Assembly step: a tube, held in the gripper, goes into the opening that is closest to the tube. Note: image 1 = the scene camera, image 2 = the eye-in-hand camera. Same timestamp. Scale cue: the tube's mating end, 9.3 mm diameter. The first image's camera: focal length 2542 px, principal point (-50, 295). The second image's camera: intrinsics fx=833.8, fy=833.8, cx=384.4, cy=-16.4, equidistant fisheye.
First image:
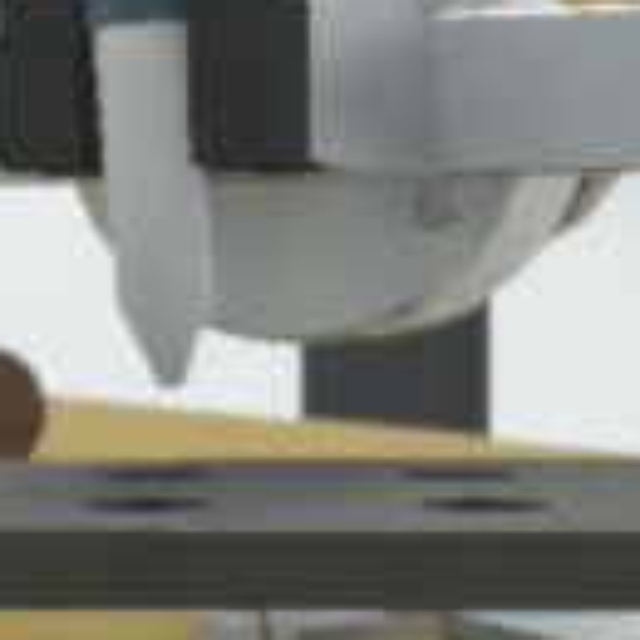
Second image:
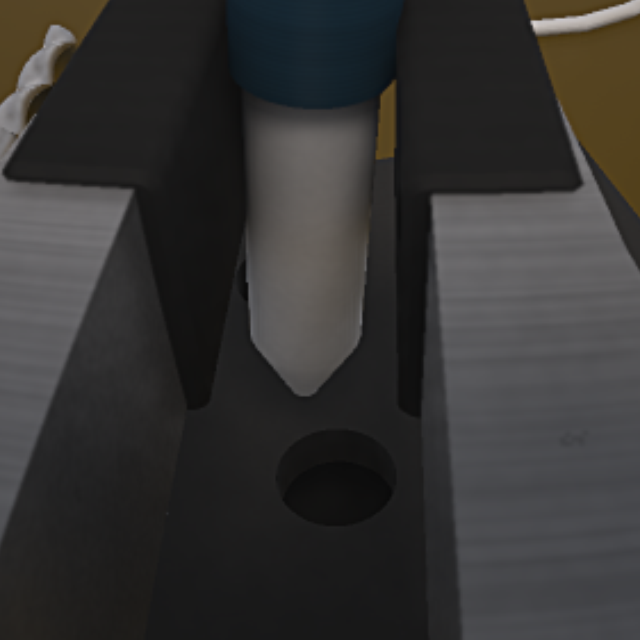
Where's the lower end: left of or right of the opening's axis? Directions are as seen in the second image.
left

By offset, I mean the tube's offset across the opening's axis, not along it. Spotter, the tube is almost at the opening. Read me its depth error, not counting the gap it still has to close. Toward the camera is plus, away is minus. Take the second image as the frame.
-4.8 mm

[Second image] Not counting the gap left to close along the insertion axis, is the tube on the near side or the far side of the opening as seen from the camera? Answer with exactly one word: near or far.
far

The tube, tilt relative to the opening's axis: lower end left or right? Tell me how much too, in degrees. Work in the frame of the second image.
4° left

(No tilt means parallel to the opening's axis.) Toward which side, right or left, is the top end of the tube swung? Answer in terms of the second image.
right

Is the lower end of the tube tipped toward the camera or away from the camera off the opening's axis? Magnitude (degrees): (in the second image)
1° away

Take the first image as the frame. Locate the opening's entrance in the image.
(159, 475)

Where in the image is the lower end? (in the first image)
(171, 389)

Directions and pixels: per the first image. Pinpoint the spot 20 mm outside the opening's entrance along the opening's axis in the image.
(157, 268)

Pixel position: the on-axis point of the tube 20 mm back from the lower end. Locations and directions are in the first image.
(154, 178)

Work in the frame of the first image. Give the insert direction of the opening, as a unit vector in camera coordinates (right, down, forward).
[0.01, 1.00, 0.02]

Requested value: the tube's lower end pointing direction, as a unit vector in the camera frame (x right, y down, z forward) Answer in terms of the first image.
[0.08, 1.00, -0.01]

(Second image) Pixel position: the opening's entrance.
(336, 475)

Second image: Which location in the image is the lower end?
(304, 386)

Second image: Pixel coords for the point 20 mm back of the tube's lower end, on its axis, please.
(307, 225)

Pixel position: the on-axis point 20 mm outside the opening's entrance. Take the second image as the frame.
(325, 343)

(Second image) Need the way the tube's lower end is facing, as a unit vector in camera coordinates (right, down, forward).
[-0.07, 0.90, 0.42]

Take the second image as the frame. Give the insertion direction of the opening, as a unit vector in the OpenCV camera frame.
[0.00, 0.91, 0.42]

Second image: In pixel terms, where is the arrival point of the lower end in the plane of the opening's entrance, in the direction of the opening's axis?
(310, 437)

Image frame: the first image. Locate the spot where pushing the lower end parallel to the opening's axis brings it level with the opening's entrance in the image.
(172, 479)
